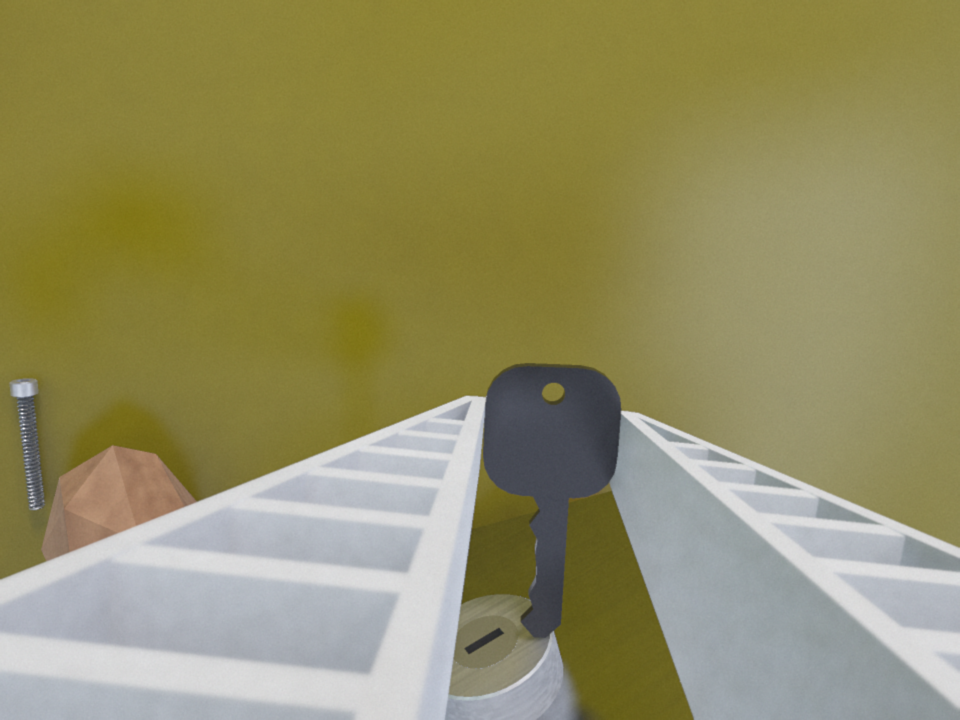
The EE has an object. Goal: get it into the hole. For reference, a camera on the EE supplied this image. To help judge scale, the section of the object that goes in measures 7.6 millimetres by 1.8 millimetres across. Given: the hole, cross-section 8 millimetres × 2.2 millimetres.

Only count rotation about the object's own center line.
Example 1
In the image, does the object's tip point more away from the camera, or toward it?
Away
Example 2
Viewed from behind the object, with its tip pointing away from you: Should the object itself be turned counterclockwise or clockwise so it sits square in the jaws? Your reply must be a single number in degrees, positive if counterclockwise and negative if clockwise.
0
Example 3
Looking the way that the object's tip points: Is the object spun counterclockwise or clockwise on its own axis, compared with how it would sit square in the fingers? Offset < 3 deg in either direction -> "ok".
ok
